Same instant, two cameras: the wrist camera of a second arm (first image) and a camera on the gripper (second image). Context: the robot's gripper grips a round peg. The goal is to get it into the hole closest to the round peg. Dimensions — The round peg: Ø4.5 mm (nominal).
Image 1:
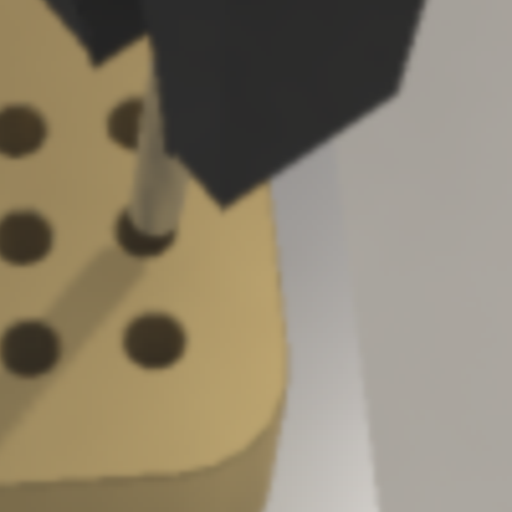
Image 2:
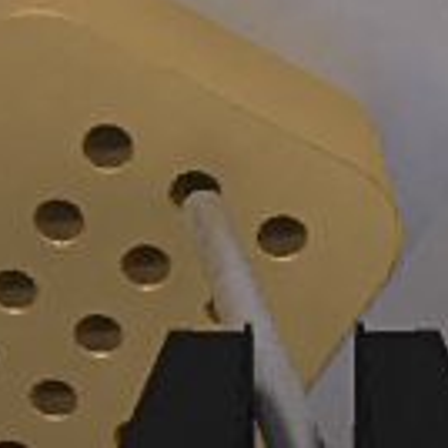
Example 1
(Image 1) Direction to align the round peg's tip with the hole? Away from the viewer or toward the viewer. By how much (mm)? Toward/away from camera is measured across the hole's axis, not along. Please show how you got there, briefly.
Image 1: tip at (155, 209), hole at (144, 229)
Image 2: tip at (203, 208), hole at (195, 194)
Let g be the gap along the axis, d the offset away from image 1's camera, and s the offset to the right in image 1
s ≈ 0.8 mm
In image 1 it looks 1.6 mm out along the axis: 0.49 g + 0.87 d = 1.6
In image 2 it looks 1.4 mm out along the axis: 0.43 g - 0.51 d - 0.75 s = 1.4
Solving: g = 4.1 mm, d = -0.5 mm
Answer: away, 0.5 mm

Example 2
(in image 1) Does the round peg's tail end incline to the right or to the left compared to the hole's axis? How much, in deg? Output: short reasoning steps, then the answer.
Tip at (155, 209)
10 mm back along its center line: (163, 167)
If it were straight, that would be at (157, 146)
The difference has a component of 6.3 px to the right
At about 12.51 px/mm, that's 6.3 / 12.51 = 0.5 mm
Its tail end leans asin(0.5 / 10) = 3° that way, so its tip points to the left
Answer: right, 3 degrees

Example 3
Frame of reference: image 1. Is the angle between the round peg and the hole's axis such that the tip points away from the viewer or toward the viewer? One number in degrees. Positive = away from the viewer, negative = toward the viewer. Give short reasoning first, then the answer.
Tip at (155, 209)
10 mm back along its center line: (163, 167)
If it were straight, that would be at (157, 146)
The difference has a component of 19.8 px toward the viewer
At about 10.89 px/mm, that's 19.8 / 10.89 = 1.8 mm
Its tail end leans asin(1.8 / 10) = 10° that way, so its tip points away from the viewer
Answer: +10
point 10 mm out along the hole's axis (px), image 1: (146, 168)
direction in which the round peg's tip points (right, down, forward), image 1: [-0.06, 0.16, 0.99]
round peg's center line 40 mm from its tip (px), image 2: (291, 437)
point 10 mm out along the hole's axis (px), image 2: (194, 235)
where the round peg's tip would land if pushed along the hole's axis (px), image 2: (203, 191)
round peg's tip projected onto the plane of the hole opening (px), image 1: (154, 234)
